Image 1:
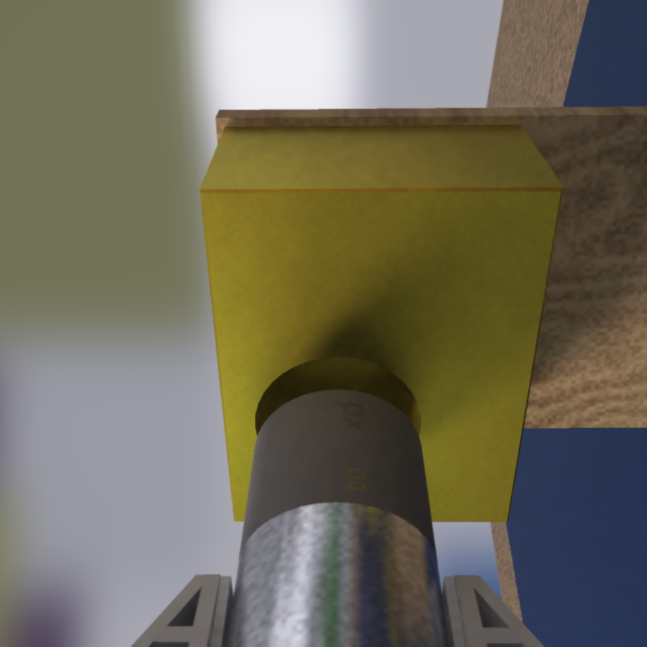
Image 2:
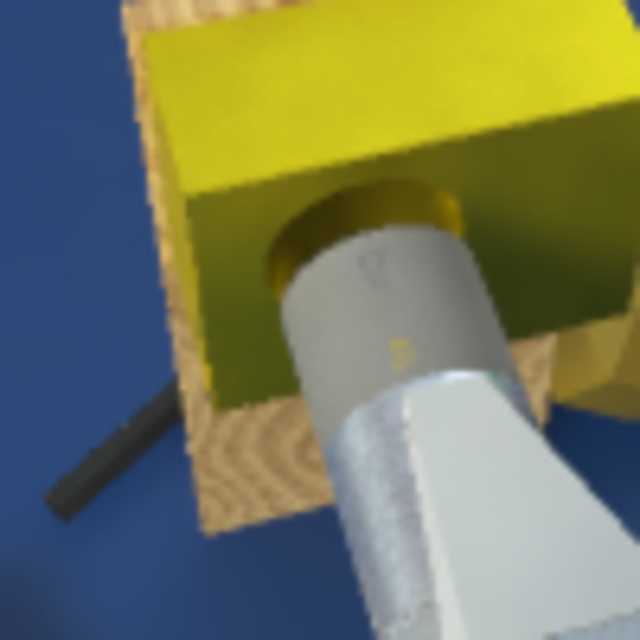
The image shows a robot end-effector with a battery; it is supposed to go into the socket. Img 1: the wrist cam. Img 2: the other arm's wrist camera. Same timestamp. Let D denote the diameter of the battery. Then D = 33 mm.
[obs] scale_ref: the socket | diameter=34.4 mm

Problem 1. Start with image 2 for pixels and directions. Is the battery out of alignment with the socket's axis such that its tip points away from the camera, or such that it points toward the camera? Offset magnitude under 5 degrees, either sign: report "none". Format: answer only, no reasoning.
none
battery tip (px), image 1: [338, 455]
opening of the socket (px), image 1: [337, 425]
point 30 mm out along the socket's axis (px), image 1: [338, 536]
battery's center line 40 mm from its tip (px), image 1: [337, 633]
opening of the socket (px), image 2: [365, 249]
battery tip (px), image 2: [378, 291]
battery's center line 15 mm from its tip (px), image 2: [404, 364]
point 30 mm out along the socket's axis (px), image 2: [416, 395]
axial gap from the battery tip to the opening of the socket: 8.9 mm
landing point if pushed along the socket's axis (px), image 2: [364, 249]
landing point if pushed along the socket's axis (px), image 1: [337, 426]
